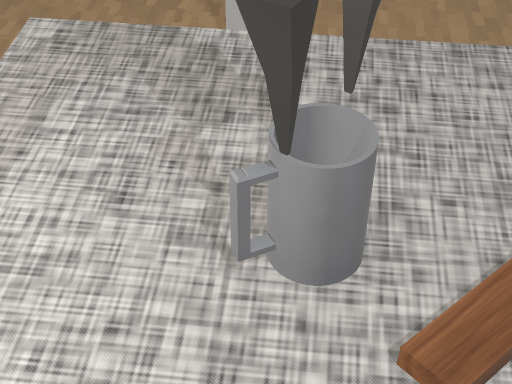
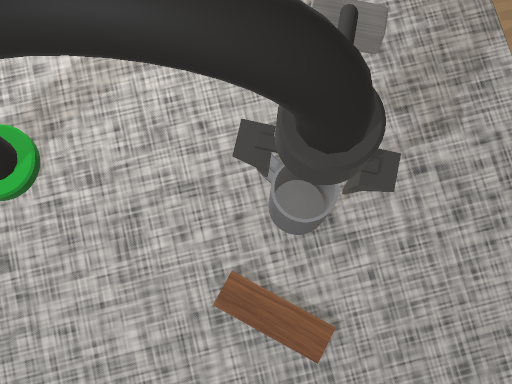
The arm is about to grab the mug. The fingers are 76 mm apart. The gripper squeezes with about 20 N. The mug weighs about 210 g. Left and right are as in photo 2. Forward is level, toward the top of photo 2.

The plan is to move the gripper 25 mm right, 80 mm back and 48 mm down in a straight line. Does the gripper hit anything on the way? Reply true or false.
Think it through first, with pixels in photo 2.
Path of the gripper's tip: (305, 183) to (325, 266)
Height above the table: 112 mm to 64 mm
After 19 mm, a finger hits the mug at (272, 194).
Answer: true
